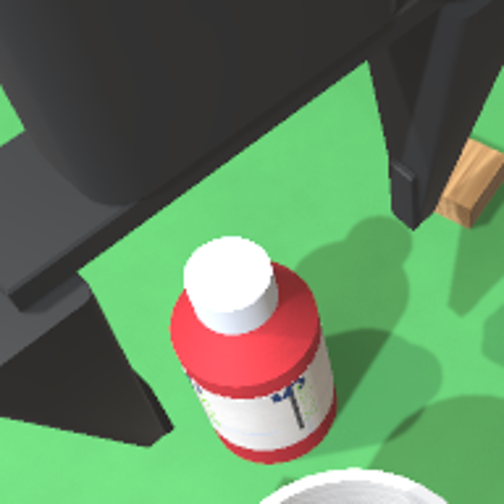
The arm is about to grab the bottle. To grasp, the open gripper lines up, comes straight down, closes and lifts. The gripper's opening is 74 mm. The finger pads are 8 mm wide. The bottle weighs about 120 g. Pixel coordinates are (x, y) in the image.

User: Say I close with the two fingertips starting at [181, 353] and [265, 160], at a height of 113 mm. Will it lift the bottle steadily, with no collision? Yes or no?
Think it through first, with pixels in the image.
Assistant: Way in: clear.
Between the pads: nothing. They close 10 mm short of it.
Answer: No
